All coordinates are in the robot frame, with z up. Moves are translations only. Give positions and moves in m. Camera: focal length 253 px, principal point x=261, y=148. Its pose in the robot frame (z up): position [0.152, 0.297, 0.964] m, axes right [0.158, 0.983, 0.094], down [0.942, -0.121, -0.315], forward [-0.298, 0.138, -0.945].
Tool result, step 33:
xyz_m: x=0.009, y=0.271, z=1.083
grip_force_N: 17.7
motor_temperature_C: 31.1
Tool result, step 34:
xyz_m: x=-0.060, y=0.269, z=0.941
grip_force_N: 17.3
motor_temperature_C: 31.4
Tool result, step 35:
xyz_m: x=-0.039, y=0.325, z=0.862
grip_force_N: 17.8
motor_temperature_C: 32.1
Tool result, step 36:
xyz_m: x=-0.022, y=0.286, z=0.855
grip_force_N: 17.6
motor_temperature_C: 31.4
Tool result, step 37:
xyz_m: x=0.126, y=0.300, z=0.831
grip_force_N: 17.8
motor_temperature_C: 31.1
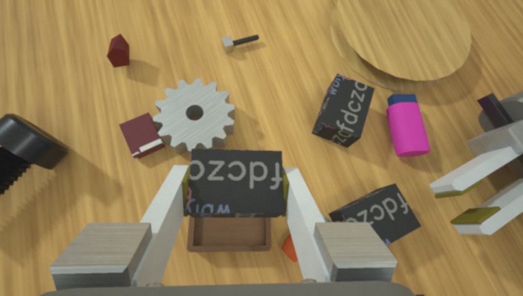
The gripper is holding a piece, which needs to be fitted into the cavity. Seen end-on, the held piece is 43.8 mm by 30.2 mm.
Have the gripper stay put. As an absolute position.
x=0.126, y=0.300, z=0.831
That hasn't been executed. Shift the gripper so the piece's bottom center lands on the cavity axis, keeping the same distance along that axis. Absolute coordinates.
x=0.140, y=0.294, z=0.831
